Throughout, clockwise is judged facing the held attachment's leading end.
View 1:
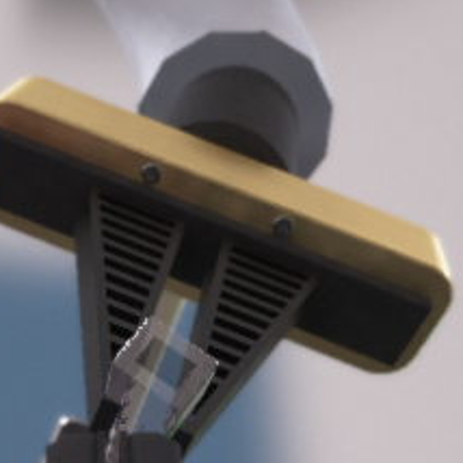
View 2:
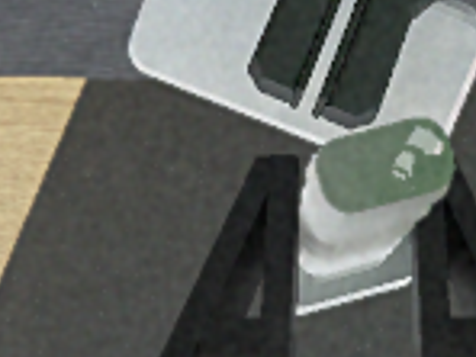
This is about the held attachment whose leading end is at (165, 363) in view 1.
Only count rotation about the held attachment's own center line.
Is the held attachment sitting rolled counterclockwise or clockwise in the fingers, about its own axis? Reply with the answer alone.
clockwise
